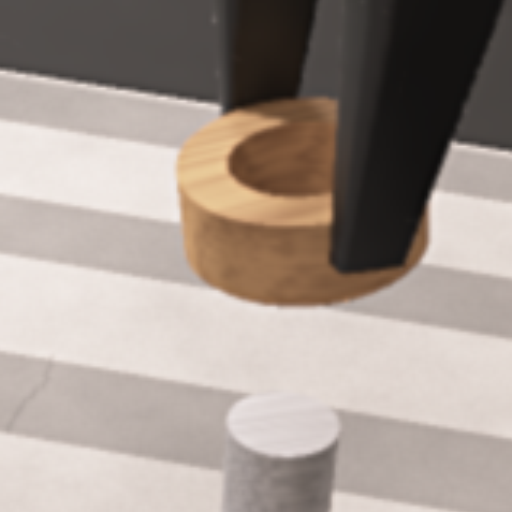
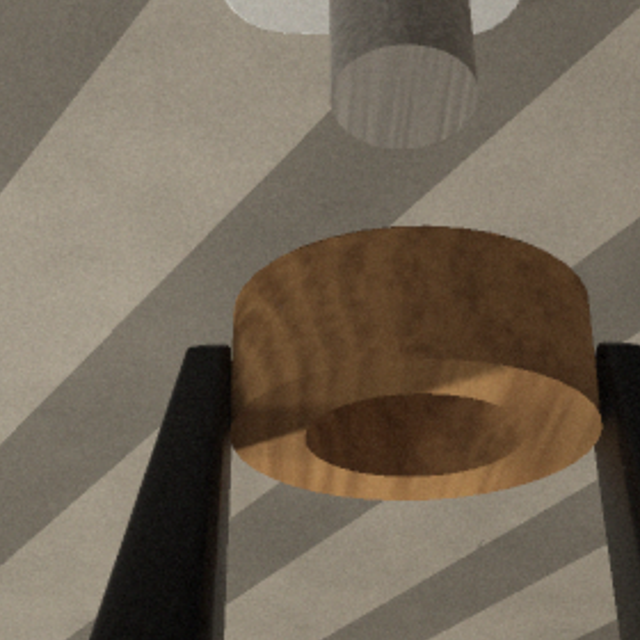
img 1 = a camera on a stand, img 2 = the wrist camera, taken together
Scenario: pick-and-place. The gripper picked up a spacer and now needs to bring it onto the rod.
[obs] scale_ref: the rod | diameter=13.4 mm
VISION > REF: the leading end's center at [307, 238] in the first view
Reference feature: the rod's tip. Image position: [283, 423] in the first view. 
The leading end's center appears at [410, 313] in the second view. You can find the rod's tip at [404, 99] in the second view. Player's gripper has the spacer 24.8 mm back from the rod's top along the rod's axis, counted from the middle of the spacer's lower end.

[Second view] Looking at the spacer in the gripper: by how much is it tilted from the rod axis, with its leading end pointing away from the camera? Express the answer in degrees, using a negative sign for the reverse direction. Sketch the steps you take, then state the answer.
If it were straight, the spacer would be seen about 55° from end-on
It's seen about 63° from end-on
Its tail end leans 63 - 55 = 8° farther from the camera, so its leading end points closer to the camera
So: -8
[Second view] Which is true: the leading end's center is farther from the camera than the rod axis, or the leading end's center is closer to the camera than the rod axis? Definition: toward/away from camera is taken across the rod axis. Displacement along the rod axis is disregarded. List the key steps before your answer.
The second view: leading end at [410, 313], rod at [404, 99]
The first view: leading end at [307, 238], rod at [283, 423]
Let g be the gap along the axis, d the offset away from the second view's camera, and s the offset to the right in the second view
s ≈ -0.4 mm
In the second view it looks 16.8 mm out along the axis: 0.72 g + 0.7 d = 16.8
In the first view it looks 20.8 mm out along the axis: 0.82 g - 0.29 d - 0.5 s = 20.8
Solving: g = 24.6 mm, d = -1.3 mm
So: closer
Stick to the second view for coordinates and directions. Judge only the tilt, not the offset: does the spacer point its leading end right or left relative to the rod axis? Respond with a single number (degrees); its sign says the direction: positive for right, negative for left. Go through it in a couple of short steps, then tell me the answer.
Leading end at [410, 313]
10 mm back along its center line: [414, 432]
If it were straight, that would be at [416, 423]
The difference has a component of 1.8 px left
At about 13.36 px/mm, that's 1.8 / 13.36 = 0.1 mm
Its tail end leans asin(0.1 / 10) = 1° that way, so its leading end points right
So: 1
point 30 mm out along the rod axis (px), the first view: [302, 201]
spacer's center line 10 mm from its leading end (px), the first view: [302, 162]
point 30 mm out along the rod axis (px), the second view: [419, 378]
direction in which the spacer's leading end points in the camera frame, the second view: [-0.01, -0.88, 0.48]
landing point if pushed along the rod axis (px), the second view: [399, 88]
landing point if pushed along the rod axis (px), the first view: [291, 418]
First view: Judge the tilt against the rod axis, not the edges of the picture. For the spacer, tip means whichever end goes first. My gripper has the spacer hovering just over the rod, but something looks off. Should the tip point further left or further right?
Further left.
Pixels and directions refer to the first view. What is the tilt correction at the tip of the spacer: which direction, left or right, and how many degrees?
Left, 8°
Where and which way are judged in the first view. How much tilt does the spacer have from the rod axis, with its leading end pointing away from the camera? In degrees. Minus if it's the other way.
4
